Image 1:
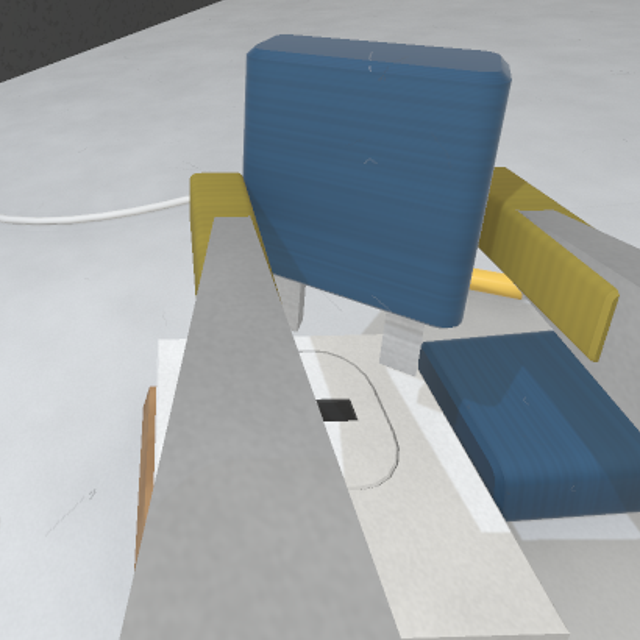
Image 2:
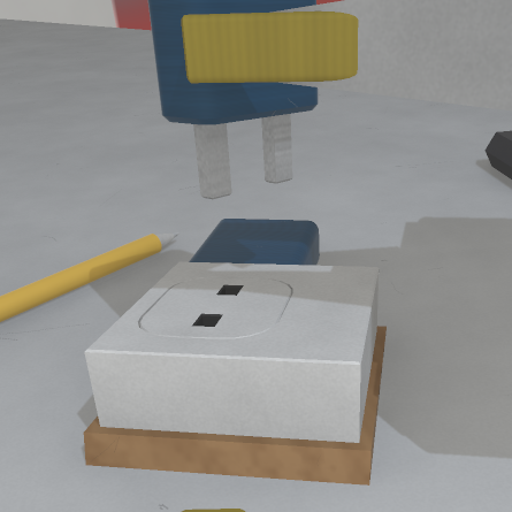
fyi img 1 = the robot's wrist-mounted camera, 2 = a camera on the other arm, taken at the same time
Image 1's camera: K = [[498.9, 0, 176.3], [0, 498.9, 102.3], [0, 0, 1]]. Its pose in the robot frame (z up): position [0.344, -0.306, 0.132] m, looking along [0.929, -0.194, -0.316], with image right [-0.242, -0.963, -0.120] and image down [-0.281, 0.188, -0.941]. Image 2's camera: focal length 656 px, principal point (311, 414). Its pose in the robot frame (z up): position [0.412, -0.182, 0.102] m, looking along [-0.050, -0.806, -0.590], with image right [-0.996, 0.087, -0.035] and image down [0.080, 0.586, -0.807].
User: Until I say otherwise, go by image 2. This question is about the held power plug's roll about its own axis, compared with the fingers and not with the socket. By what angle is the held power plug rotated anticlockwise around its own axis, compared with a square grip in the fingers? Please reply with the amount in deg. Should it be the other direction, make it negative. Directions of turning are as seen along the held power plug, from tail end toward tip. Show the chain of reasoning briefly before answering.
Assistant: Across its tip, its midline runs from (206, 199) to (287, 179)
Square in the fingers, that would run from (235, 201) to (261, 177)
So it's rolled about 31° clockwise
Answer: -31
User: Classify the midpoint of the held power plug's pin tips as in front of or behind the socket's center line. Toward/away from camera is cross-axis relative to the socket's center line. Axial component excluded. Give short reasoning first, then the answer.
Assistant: Image 2: tip at (249, 188), socket at (219, 304)
Image 1: tip at (338, 342), socket at (289, 411)
Let g be the gap along the axis, d the offset away from image 2's camera, and s the offset to the right in image 2
s ≈ 9.8 mm
In image 2 it looks 27.6 mm out along the axis: 0.94 g + 0.35 d - 0.01 s = 27.6
In image 1 it looks 8.4 mm across the axis (right is positive): 0.85 d + 0.53 s = 8.4
Solving: g = 28.1 mm, d = 3.8 mm
Answer: behind
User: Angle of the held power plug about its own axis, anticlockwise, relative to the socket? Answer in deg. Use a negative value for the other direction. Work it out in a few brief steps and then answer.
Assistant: Across its tip, its midline runs from (206, 199) to (287, 179)
Matched to the socket, that would run from (235, 201) to (261, 177)
So it's rolled about 31° clockwise
Answer: -31
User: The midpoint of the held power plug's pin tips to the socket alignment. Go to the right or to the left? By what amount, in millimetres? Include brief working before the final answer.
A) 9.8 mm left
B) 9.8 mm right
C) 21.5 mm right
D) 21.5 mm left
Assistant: Tip at (249, 188), socket at (219, 304)
Gap along the axis ≈ 28.1 mm
Pushed straight in, it lands at (256, 297)
Its miss has a component of 37.1 px to the right
Scale that way ≈ 3.78 px/mm
Offset = 37.1 / 3.78 = 9.8 mm
Answer: A
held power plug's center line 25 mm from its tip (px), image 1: (350, 233)
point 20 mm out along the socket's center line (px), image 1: (294, 342)
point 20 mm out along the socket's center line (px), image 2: (212, 227)
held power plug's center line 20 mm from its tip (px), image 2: (243, 99)
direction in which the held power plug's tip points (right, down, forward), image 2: [0.02, 0.86, 0.50]
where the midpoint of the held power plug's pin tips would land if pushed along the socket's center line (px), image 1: (327, 445)
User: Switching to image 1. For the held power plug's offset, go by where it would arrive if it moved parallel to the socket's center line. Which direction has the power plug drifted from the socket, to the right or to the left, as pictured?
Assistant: It has drifted to the right.
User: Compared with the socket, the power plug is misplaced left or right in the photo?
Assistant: Right
